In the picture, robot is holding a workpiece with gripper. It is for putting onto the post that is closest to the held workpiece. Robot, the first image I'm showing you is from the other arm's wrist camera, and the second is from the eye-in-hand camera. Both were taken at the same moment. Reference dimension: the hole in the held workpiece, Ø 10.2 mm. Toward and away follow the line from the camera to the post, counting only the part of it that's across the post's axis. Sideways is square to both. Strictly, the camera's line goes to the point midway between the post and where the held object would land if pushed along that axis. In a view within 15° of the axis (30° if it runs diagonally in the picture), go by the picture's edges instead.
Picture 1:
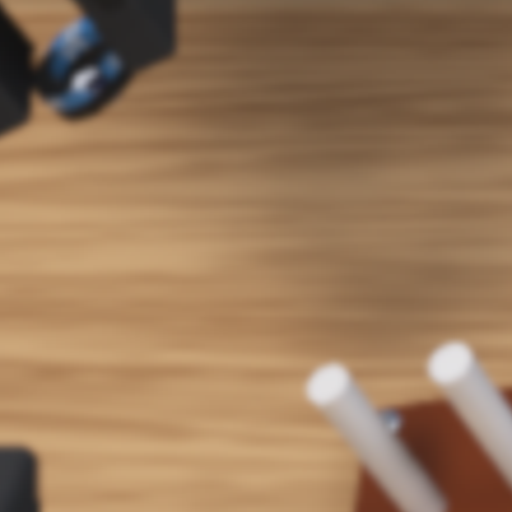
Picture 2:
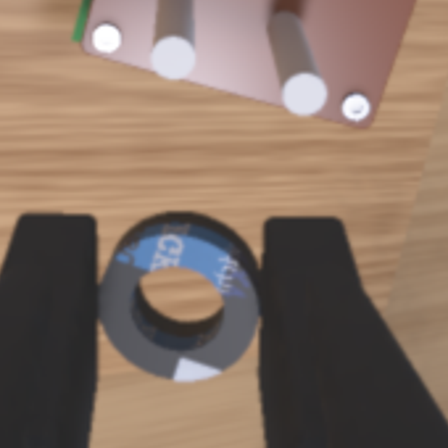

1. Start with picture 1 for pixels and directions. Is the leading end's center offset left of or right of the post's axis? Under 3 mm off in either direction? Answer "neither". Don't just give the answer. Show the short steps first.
Leading end at [100, 79], post at [327, 383]
Gap along the axis ≈ 83.5 mm
Pushed straight on, it lands at [338, 379]
Its miss has a component of 11.3 px right
Scale that way ≈ 5.35 px/mm
Offset = 11.3 / 5.35 = 2.1 mm
=> neither
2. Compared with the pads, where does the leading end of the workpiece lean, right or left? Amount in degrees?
Unclear from this view: probably between 2° right and 32° right. A closer look or another angle would help.
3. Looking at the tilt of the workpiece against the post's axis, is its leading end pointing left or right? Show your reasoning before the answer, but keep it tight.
Leading end at [100, 79]
10 mm back along its center line: [59, 40]
If it were straight, that would be at [66, 36]
The difference has a component of 8.3 px left
At about 6.44 px/mm, that's 8.3 / 6.44 = 1.3 mm
Its tail end leans asin(1.3 / 10) = 7° that way, so its leading end points right
=> Right
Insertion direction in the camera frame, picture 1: [0.45, 0.65, 0.61]
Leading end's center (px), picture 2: [185, 280]
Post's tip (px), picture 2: [173, 58]
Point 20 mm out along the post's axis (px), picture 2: [171, 93]
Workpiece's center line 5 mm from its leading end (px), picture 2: [178, 303]
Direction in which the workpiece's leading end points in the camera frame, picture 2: [0.14, -0.28, 0.95]
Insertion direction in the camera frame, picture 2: [0.00, -0.27, 0.96]
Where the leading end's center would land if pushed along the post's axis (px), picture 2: [185, 58]
